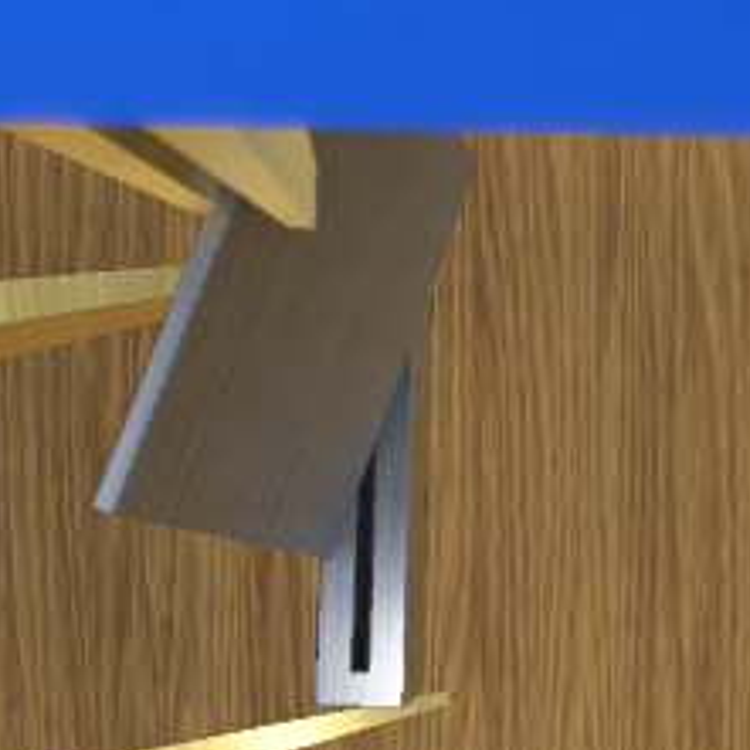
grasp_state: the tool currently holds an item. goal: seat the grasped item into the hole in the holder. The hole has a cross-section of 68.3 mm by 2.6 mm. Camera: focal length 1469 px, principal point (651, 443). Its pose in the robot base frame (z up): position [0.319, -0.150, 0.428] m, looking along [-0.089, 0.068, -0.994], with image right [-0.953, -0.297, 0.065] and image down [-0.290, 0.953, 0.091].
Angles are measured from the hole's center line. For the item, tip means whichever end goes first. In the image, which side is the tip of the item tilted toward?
Right

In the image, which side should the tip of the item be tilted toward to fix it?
Left
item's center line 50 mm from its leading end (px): (336, 289)
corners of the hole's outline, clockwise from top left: (365, 262), (380, 263), (367, 668), (352, 668)

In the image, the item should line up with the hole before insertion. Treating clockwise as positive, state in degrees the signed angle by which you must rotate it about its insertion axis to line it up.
-18.5°
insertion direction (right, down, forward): [-0.08, 0.12, 0.99]

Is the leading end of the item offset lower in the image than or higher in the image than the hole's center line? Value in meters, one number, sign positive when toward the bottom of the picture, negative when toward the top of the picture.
-0.0159

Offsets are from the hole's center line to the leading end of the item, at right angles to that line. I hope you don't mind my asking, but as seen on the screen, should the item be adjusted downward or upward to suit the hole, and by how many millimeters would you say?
Downward, 15.9 mm

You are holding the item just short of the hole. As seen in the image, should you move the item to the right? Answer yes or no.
No

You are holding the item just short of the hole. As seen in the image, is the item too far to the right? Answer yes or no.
Yes

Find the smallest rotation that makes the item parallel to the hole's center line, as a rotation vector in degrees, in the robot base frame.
[1, -4, -1]
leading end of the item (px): (398, 359)

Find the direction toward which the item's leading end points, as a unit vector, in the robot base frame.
[-0.11, 0.19, -0.98]

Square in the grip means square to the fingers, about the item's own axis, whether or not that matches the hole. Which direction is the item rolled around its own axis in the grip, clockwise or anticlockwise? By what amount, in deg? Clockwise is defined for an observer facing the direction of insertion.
clockwise, 18.5°

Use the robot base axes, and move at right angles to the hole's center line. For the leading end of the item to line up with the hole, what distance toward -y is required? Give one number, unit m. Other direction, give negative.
-0.0165

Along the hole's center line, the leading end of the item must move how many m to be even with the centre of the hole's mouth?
Hard to tell when looking along the axis: roughly 0.0000 to 0.0240 m. A look from the side would settle it.
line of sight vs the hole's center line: 8.8°
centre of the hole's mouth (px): (366, 462)

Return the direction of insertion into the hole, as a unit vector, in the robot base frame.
[-0.04, 0.21, -0.98]
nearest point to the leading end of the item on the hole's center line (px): (361, 456)
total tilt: 4.1°
